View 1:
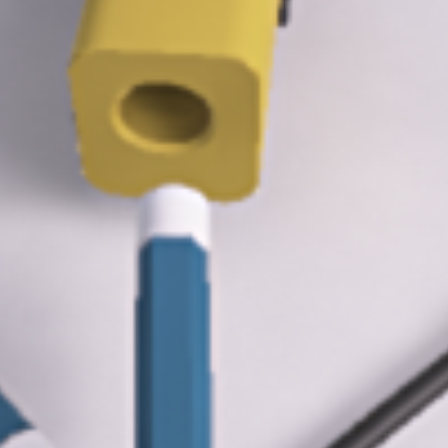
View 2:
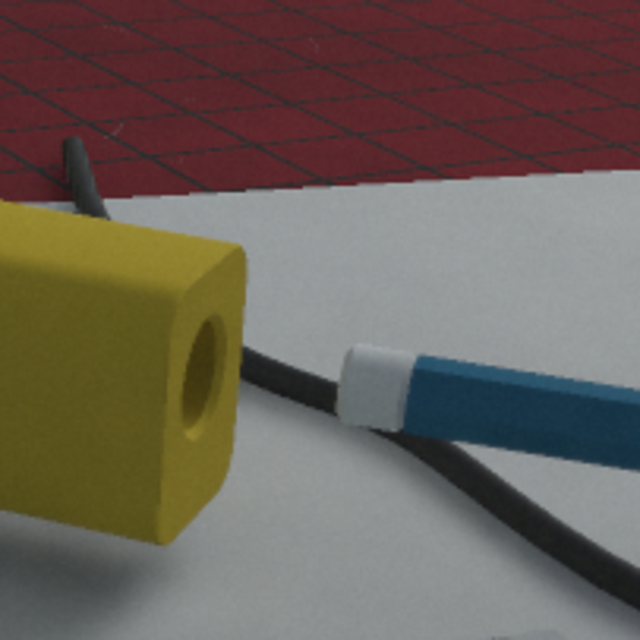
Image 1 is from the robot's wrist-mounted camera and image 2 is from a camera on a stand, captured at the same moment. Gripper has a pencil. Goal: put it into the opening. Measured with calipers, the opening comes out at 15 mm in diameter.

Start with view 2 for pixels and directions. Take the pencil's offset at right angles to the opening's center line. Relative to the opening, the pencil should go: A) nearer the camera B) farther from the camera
A
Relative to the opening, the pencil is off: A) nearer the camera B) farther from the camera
B
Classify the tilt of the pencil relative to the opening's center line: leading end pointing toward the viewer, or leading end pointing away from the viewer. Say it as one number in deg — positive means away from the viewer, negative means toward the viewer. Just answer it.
-7
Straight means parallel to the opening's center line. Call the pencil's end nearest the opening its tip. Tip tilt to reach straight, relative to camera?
7° away from the camera.
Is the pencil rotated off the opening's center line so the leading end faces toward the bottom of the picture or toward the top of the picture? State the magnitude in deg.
2° down
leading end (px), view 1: [172, 203]
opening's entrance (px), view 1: [163, 119]
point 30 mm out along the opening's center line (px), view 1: [138, 271]
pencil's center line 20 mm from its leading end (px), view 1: [172, 315]
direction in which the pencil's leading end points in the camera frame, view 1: [-0.04, -0.92, 0.40]
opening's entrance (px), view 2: [204, 377]
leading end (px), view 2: [343, 382]
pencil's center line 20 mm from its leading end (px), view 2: [491, 406]
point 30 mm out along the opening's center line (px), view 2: [418, 420]
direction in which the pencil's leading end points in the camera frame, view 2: [-0.97, -0.19, 0.17]
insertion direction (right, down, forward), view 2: [-0.93, -0.23, 0.28]
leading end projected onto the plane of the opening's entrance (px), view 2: [214, 357]
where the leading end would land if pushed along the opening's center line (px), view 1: [186, 113]
